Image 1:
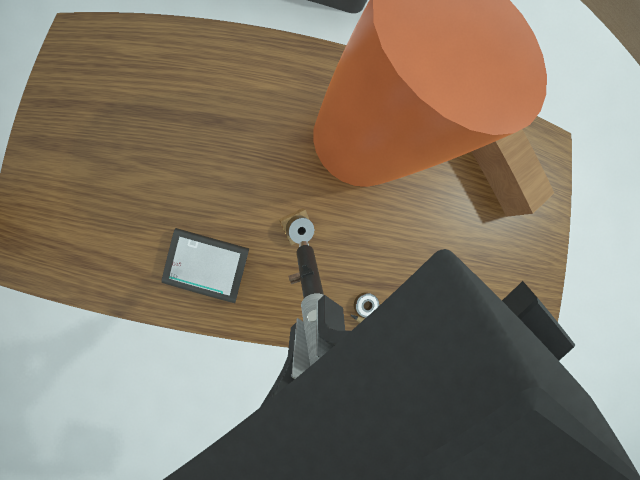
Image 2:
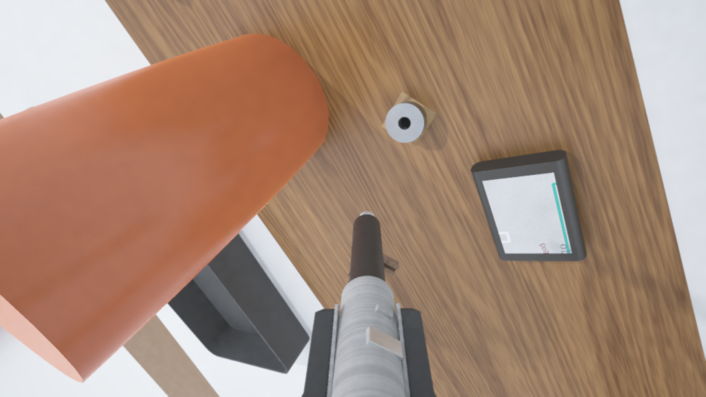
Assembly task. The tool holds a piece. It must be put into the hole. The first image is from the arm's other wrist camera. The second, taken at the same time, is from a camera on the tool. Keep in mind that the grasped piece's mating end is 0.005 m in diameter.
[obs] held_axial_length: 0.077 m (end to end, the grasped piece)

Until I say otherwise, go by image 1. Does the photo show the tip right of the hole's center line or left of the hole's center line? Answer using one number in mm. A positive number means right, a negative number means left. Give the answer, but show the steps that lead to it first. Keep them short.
Tip at (303, 244), hole at (301, 230)
Gap along the axis ≈ 63.8 mm
Pushed straight in, it lands at (276, 216)
Its miss has a component of 24.7 px left
Scale that way ≈ 1.46 px/mm
Offset = 24.7 / 1.46 = 16.9 mm
Answer: -16.9

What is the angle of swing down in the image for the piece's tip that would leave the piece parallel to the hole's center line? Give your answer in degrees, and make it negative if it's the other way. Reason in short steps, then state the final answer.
Tip at (303, 244)
30 mm back along its center line: (310, 282)
If it were straight, that would be at (323, 266)
The difference has a component of 15.8 px down in the image
At about 2.21 px/mm, that's 15.8 / 2.21 = 7.1 mm
Its tail end leans asin(7.1 / 30) = 14° that way, so its tip points up in the image
Answer: 14

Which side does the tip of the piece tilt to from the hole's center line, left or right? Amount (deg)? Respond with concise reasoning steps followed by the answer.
Tip at (303, 244)
30 mm back along its center line: (310, 282)
If it were straight, that would be at (323, 266)
The difference has a component of 12.0 px left
At about 2.3 px/mm, that's 12.0 / 2.3 = 5.2 mm
Its tail end leans asin(5.2 / 30) = 10° that way, so its tip points right
Answer: Right, 10°

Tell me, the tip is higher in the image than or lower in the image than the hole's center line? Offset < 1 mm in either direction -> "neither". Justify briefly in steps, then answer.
Tip at (303, 244), hole at (301, 230)
Gap along the axis ≈ 63.8 mm
Pushed straight in, it lands at (276, 216)
Its miss has a component of 16.5 px up in the image
Scale that way ≈ 1.46 px/mm
Offset = 16.5 / 1.46 = 11.3 mm
Answer: Higher
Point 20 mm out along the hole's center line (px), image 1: (310, 239)
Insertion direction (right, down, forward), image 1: [-0.32, -0.28, 0.91]
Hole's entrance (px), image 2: (404, 123)
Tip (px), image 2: (366, 218)
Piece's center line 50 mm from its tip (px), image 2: (367, 315)
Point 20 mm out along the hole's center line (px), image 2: (394, 131)
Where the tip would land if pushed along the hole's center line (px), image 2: (406, 166)
